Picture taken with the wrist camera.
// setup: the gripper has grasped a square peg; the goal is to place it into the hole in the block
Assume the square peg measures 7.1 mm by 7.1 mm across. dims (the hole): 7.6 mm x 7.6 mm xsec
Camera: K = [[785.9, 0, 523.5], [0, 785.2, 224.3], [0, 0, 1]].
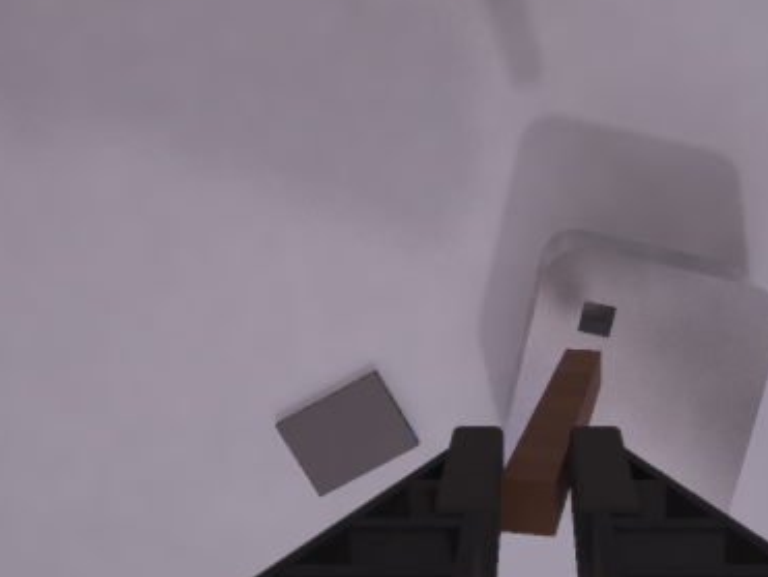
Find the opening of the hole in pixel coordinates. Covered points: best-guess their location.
(597, 319)

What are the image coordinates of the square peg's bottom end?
(583, 366)

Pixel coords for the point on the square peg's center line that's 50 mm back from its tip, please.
(541, 472)

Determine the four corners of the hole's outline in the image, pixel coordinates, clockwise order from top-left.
(585, 300), (616, 307), (608, 338), (577, 331)

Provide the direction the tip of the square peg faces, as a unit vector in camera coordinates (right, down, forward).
[0.19, -0.12, 0.97]

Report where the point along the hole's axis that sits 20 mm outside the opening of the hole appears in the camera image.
(604, 345)

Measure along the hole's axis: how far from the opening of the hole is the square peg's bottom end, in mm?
26.6 mm

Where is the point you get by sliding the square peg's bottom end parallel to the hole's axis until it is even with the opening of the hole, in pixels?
(576, 328)

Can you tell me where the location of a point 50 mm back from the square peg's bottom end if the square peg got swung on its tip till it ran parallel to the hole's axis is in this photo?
(607, 488)

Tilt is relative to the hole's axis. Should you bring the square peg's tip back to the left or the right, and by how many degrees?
The left, 10°

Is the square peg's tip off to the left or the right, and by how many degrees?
The right, 10°

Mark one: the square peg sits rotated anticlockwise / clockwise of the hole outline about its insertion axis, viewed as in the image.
anticlockwise

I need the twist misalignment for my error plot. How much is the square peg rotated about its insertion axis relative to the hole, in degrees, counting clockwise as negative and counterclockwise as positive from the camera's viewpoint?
13°

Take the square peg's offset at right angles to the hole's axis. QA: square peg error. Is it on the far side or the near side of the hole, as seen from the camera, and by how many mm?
Far side, 1.0 mm

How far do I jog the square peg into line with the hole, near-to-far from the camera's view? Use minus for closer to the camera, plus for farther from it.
-1.0 mm

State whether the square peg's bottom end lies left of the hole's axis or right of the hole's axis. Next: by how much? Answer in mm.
left, 5.3 mm

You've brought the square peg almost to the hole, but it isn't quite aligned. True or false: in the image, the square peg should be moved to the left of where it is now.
False

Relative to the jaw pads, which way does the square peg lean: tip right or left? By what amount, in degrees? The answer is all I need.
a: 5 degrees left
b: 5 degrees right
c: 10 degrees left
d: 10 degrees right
d

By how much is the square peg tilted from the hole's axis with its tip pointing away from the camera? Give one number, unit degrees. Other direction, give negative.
5

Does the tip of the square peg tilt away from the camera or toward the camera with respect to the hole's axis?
away
